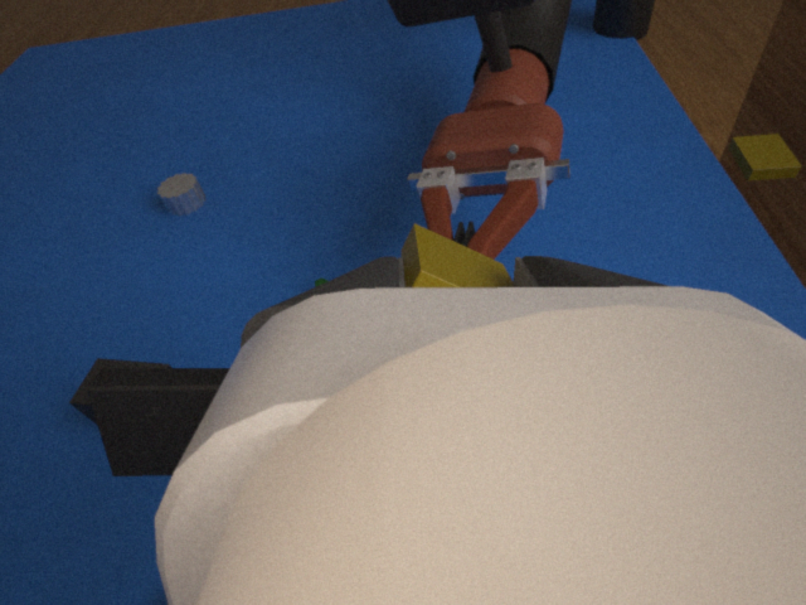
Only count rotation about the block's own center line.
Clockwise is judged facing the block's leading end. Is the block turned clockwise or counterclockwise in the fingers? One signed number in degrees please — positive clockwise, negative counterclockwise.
-25

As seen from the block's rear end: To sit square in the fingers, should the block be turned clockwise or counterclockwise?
counterclockwise
